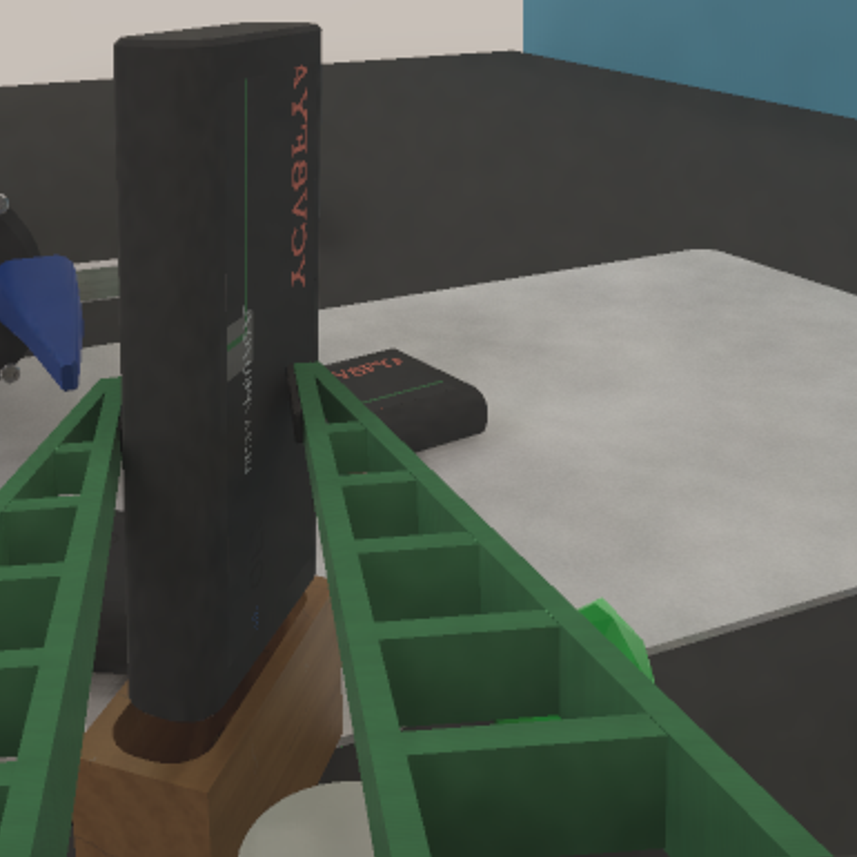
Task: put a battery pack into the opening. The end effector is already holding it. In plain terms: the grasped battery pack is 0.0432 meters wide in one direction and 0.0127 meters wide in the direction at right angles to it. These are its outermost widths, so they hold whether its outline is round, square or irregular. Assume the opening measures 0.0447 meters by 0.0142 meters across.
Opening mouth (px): (218, 657)
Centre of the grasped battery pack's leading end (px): (230, 631)
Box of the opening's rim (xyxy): [115, 575, 305, 763]
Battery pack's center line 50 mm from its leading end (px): (228, 279)
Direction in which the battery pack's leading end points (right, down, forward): [0.00, 0.98, 0.20]
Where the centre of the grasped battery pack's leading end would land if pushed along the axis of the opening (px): (232, 672)
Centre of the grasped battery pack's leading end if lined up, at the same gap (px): (215, 617)
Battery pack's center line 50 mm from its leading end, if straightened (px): (212, 282)
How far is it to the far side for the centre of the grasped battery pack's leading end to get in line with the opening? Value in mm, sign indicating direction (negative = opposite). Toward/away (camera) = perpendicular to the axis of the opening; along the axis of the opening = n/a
3.5
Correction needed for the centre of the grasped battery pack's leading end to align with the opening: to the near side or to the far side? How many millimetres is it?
Far side, 3.5 mm
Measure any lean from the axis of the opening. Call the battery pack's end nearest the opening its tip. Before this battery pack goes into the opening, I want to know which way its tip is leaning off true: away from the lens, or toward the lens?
Toward the lens
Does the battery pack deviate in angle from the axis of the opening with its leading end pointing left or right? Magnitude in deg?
Left, 2 deg
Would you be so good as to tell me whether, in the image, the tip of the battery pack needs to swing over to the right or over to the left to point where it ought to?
It needs to swing 2° over to the right.
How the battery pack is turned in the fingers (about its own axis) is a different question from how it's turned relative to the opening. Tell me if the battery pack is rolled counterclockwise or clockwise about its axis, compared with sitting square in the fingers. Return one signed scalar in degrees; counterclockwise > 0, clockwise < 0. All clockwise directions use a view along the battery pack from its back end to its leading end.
-24
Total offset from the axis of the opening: 4.0 mm
